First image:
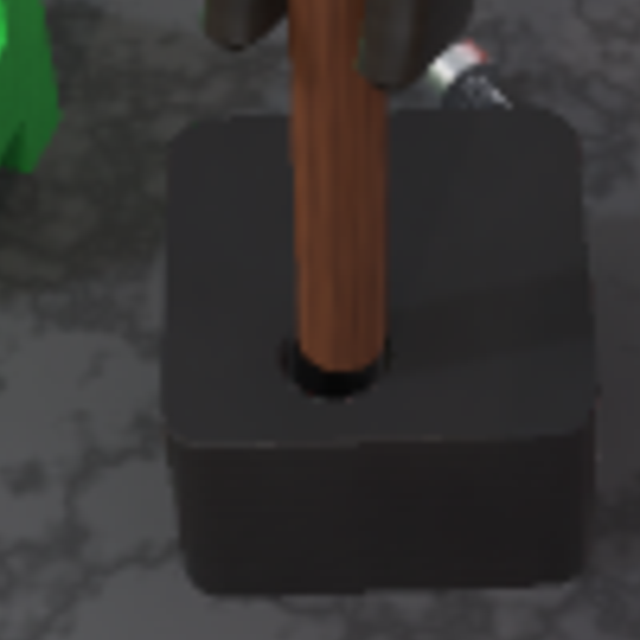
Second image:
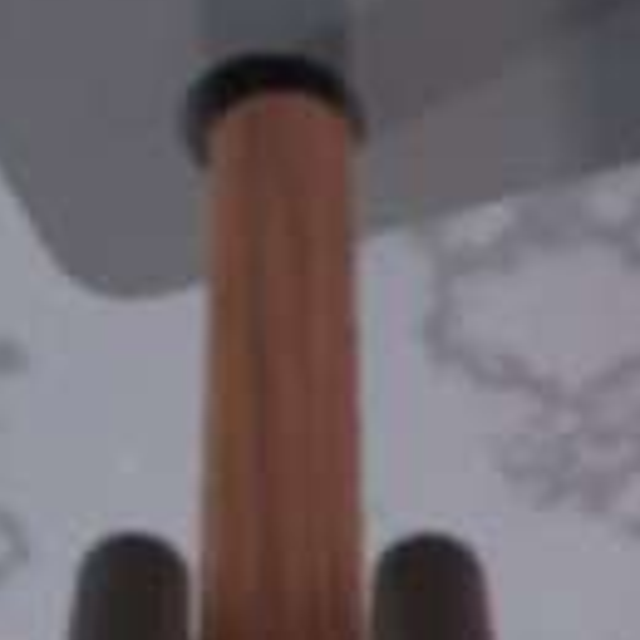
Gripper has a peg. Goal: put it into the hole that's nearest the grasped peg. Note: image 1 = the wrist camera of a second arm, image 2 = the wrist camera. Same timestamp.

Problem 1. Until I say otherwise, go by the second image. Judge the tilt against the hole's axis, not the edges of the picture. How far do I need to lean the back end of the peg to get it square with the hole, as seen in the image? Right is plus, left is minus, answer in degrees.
-2°
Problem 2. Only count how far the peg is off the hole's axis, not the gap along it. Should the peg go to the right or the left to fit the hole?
It should go to the left.
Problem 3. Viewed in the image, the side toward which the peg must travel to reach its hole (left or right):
Left
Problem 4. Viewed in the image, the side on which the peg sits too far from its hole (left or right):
Right
